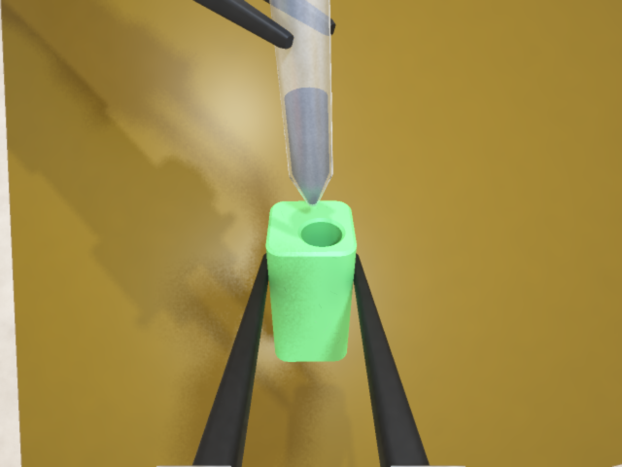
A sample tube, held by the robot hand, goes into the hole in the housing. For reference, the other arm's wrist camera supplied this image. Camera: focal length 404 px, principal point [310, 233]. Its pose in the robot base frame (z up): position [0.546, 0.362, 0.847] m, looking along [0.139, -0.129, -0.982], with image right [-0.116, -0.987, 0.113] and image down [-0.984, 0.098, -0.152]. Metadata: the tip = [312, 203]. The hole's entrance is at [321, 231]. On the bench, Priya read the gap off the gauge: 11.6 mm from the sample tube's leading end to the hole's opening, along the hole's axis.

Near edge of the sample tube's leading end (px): [312, 206]
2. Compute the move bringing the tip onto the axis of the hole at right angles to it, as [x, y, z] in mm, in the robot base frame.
[-2.5, -3.0, 2.4]
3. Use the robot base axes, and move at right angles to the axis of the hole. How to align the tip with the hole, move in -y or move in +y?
-y
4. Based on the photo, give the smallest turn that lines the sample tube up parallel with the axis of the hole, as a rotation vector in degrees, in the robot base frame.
[3, 6, -3]
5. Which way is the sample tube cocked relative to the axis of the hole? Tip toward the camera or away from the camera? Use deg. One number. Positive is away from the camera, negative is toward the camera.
7
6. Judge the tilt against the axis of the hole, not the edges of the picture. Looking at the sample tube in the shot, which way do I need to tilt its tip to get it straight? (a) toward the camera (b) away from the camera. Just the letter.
a
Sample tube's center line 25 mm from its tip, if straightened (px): [313, 143]
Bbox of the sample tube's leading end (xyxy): [307, 199, 317, 206]
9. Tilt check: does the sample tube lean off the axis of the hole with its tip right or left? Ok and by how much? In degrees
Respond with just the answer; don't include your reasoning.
Right, 3 deg
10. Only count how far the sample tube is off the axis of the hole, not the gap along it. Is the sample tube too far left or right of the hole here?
left
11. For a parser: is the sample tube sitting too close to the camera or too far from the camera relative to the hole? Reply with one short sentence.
It is too far from the camera.
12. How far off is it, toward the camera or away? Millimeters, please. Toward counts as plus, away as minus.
-3 mm
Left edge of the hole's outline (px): [300, 231]
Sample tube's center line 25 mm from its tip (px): [309, 147]
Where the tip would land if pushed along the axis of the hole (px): [312, 227]
